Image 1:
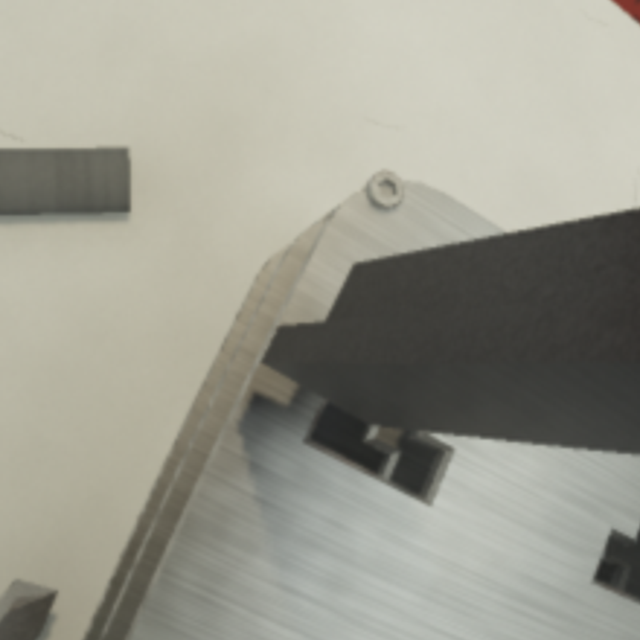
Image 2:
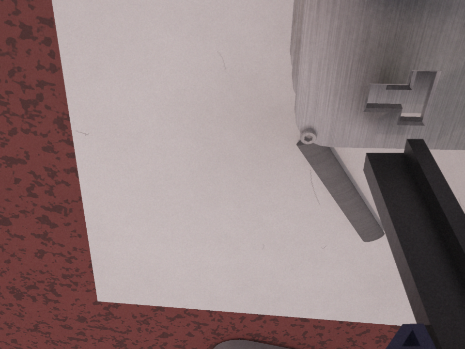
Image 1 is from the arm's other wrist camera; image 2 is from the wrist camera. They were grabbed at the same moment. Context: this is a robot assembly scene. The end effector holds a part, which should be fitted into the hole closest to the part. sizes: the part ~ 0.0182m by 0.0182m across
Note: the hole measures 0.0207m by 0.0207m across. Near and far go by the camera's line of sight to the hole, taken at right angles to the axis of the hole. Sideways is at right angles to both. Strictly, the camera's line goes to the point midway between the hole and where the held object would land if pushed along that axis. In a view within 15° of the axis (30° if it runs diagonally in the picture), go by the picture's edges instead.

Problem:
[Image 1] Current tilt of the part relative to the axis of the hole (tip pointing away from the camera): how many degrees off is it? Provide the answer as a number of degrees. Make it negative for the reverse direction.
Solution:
-5
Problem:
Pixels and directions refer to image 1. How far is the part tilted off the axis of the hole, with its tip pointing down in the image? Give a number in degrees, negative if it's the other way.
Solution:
-7
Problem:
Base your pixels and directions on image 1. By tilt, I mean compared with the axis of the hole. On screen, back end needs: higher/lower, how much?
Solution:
Higher, 7°
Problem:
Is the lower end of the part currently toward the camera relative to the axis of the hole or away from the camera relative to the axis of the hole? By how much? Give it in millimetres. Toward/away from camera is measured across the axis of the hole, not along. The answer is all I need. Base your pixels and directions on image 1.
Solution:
Toward, 10.9 mm
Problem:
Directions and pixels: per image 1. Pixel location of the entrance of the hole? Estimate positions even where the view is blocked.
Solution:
(398, 408)
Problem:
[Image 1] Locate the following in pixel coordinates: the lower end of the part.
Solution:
(342, 335)
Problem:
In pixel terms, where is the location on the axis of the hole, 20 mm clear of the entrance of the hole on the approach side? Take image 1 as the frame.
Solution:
(455, 399)
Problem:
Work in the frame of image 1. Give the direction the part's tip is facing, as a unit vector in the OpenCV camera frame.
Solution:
[-0.54, 0.06, 0.84]
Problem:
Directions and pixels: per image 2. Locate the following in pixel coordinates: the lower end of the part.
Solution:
(390, 160)
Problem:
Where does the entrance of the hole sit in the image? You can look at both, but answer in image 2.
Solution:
(399, 98)
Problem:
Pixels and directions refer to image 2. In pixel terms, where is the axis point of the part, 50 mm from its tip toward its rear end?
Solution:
(435, 263)
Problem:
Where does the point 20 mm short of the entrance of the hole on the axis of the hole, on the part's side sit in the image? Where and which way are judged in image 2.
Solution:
(411, 135)
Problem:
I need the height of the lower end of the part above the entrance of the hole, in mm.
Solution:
13.4 mm
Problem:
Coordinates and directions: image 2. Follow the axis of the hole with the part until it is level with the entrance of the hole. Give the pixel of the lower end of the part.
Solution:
(384, 135)
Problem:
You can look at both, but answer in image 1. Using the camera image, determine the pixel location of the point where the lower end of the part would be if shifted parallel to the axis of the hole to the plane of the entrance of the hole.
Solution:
(313, 346)
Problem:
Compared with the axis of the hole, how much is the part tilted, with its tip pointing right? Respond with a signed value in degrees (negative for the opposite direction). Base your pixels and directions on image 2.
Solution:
-5
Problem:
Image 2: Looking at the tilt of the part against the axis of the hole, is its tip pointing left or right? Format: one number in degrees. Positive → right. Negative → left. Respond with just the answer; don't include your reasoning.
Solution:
-5
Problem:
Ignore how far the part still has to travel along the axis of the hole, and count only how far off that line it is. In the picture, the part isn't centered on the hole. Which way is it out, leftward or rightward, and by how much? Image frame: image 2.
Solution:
Leftward, 8.4 mm
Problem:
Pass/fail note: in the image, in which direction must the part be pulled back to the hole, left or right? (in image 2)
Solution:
Right
